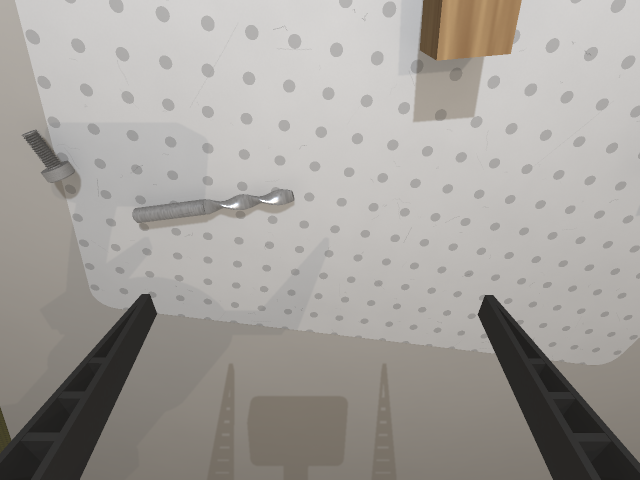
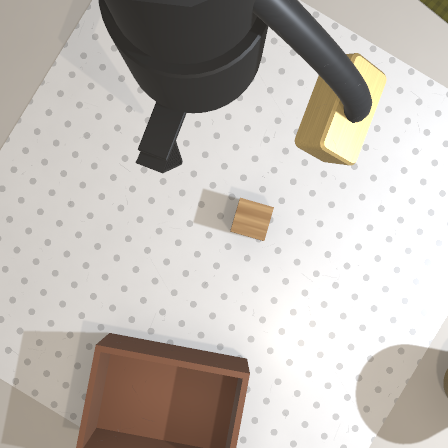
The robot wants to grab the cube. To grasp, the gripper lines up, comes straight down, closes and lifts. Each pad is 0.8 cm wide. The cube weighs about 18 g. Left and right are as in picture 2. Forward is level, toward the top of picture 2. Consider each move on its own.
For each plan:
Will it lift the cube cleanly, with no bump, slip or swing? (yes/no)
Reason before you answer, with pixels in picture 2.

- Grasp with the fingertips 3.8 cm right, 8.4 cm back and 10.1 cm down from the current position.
Open fingertips: [229, 269] and [268, 169]
Their height above the table: 2.2 cm
Way in: clear.
The fingers overlap it by 0.9 cm from their tips.
Width at the pads: 3.1 cm
Once gripped, the pads press on it about 5° from head-on.
Weight: about 18 g
Center of mass: [251, 219], 0.3 cm horizontally from the middle of where it's gripped
The pads can hold that.
Answer: yes

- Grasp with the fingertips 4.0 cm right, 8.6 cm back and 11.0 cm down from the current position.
Open fingertips: [232, 271] and [270, 172]
Their height above the table: 1.4 cm
Way in: clear.
The fingers overlap it by 1.7 cm from their tips.
Width at the pads: 3.1 cm
Once gripped, the pads press on it head-on.
Weight: about 18 g
Center of mass: [251, 219], 0.1 cm horizontally from the middle of where it's gripped
The pads can hold that.
Answer: yes

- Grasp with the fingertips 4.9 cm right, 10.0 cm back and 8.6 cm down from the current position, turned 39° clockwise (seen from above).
Open fingertips: [214, 265] and [310, 210]
Their height above the table: 3.8 cm
Way in: clear.
Between the pads: nothing. They close 0.7 cm short of it.
Answer: no

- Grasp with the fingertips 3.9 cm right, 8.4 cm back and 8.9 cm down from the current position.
Open fingertips: [231, 270] and [271, 167]
Their height above the table: 3.4 cm
Way in: clear.
Between the pads: nothing. They close 0.3 cm short of it.
Answer: no

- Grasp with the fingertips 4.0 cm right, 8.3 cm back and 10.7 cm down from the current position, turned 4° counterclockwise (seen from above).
Open fingertips: [236, 269] and [266, 168]
Their height above the table: 1.7 cm
Way in: clear.
The fingers overlap it by 1.4 cm from their tips.
Width at the pads: 3.0 cm
Once gripped, the pads press on it head-on.
Weight: about 18 g
Center of mass: [251, 219], 0.1 cm horizontally from the middle of where it's gripped
The pads can hold that.
Answer: yes

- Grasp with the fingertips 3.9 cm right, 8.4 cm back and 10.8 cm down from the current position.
Open fingertips: [231, 269] and [269, 170]
Their height above the table: 1.5 cm
Way in: clear.
The fingers overlap it by 1.6 cm from their tips.
Width at the pads: 3.1 cm
Once gripped, the pads press on it about 5° from head-on.
Weight: about 18 g
Center of mass: [251, 219], 0.1 cm horizontally from the middle of where it's gripped
The pads can hold that.
Answer: yes
